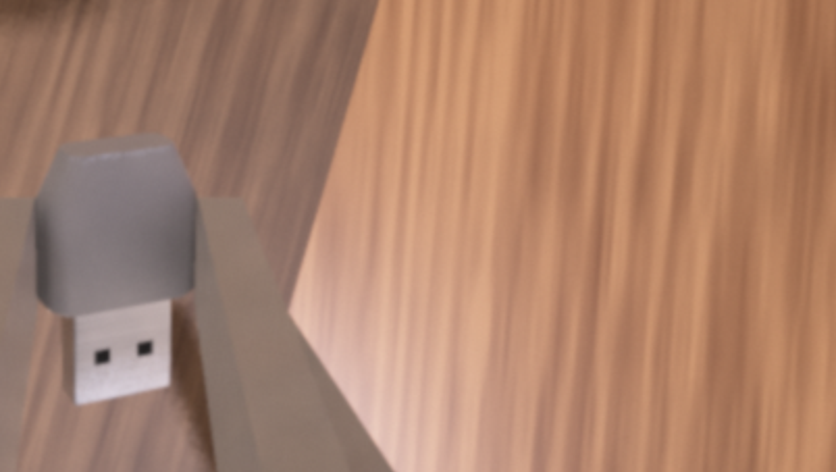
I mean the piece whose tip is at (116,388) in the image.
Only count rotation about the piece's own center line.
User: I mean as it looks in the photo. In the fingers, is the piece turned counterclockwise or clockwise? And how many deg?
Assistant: 23° counterclockwise
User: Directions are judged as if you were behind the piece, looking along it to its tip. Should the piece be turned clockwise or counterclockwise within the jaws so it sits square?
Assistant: Clockwise
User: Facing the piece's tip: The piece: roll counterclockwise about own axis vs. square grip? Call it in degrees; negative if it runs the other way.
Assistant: -23
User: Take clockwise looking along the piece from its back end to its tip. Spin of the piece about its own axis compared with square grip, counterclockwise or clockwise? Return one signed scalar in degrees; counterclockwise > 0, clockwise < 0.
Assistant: 23
